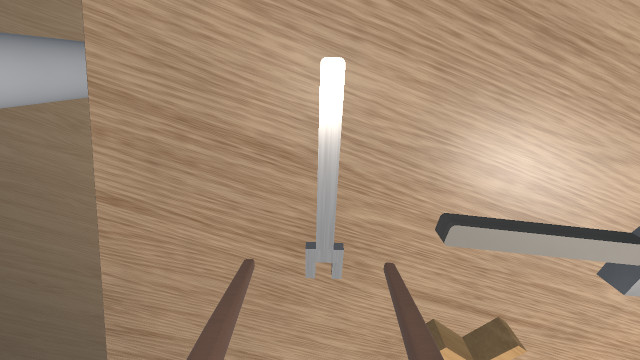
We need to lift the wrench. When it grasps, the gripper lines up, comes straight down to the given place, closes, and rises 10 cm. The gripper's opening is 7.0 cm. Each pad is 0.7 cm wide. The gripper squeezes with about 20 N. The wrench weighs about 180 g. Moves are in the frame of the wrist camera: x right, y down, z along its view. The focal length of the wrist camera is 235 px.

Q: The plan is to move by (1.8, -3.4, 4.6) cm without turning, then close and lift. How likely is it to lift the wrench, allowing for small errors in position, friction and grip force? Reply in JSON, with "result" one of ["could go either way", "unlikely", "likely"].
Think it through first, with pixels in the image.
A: Open fingertips: (296, 195) and (391, 197)
Their height above the table: 0.3 cm
Way in: clear.
The fingers overlap it by 0.5 cm from their tips.
Width at the pads: 1.3 cm
Once gripped, the pads press on it head-on.
Weight: about 180 g
Center of mass: (326, 198), 0.2 cm horizontally from the middle of where it's gripped
The pads can hold that.
Answer: {"result": "likely"}

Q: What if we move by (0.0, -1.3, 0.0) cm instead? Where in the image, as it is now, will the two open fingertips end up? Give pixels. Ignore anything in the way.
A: (254, 239) and (383, 243)
